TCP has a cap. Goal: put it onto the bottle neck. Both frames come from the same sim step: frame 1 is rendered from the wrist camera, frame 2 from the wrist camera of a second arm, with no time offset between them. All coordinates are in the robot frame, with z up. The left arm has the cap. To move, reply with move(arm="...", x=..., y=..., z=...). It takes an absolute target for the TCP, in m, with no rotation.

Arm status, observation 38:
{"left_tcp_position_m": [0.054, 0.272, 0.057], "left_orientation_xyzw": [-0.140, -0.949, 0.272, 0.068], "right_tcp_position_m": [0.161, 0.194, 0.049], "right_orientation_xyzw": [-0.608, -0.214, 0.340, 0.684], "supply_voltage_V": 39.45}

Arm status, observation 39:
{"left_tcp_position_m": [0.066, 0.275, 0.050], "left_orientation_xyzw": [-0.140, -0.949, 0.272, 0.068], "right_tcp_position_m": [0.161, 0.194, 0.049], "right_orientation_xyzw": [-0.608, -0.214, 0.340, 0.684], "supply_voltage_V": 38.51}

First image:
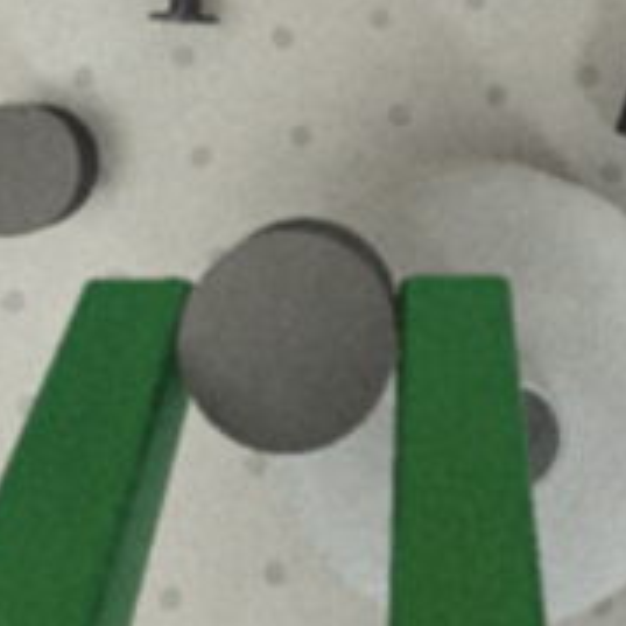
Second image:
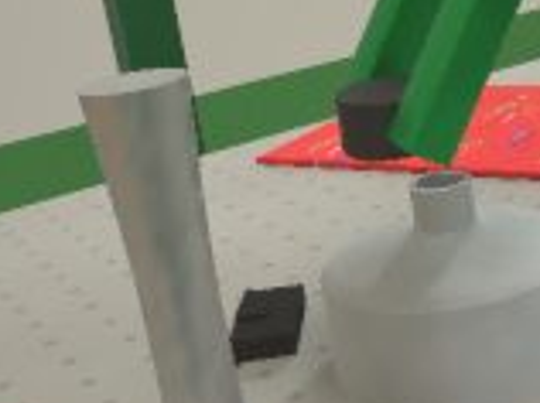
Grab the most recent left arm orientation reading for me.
[-0.140, -0.949, 0.272, 0.068]
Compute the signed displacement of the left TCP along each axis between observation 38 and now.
[0.012, 0.003, -0.007]
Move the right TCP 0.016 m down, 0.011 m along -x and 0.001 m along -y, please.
move(arm="right", x=0.150, y=0.193, z=0.033)
